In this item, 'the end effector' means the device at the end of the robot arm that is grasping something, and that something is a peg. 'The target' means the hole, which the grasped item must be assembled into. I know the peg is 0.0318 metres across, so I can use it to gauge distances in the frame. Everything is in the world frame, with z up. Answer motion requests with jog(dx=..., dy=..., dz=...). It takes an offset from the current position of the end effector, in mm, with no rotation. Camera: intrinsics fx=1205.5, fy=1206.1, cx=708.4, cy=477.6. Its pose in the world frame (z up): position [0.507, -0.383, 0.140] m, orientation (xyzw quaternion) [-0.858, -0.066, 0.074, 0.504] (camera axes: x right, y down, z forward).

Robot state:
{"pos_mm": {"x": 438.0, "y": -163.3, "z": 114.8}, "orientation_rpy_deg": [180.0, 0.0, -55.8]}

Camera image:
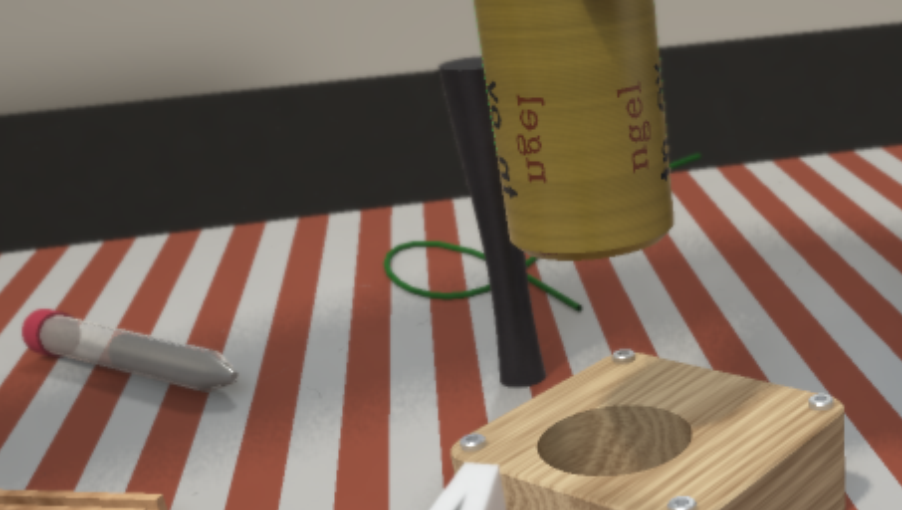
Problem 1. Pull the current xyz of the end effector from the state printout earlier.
{"x": 438.0, "y": -163.3, "z": 114.8}
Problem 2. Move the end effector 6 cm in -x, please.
jog(dx=-60.0, dy=0.0, dz=0.0)
